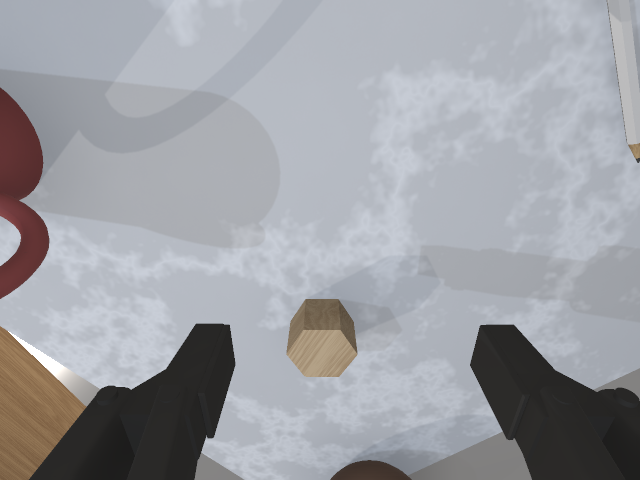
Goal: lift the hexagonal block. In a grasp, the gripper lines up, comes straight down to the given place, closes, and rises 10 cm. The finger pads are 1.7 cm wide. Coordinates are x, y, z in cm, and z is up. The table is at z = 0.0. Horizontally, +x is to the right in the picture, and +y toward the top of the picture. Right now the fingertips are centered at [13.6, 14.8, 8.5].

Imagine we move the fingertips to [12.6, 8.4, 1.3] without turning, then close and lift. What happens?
It's held firmly, and lifts cleanly.

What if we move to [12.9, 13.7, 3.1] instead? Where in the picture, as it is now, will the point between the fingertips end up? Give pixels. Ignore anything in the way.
[327, 283]

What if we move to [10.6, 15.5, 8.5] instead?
[257, 327]
